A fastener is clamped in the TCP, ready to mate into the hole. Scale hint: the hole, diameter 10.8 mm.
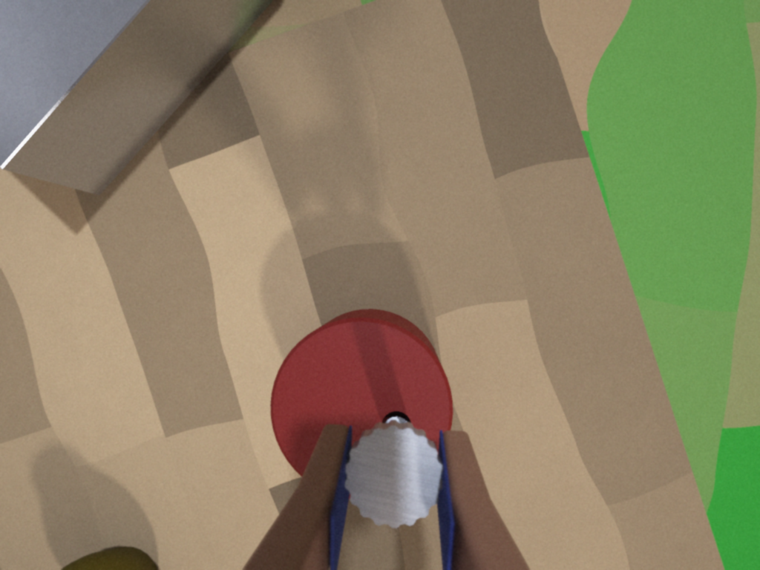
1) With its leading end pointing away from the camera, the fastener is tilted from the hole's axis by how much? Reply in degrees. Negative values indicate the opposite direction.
6

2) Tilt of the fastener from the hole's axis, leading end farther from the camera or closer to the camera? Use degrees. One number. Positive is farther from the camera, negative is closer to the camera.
6

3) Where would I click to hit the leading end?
(396, 430)

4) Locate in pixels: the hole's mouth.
(396, 426)

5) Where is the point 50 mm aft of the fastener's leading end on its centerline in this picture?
(394, 469)

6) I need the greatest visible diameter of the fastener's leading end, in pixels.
28 px

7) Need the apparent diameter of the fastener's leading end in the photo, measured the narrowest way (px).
27 px

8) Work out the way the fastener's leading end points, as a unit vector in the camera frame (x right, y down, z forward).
[0.04, 0.09, 1.00]

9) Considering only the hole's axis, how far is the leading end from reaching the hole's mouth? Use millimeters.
5.3 mm

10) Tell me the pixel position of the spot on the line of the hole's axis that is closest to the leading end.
(396, 430)

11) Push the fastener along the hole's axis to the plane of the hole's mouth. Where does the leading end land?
(396, 426)

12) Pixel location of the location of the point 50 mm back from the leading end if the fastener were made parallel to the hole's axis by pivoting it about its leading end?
(394, 489)
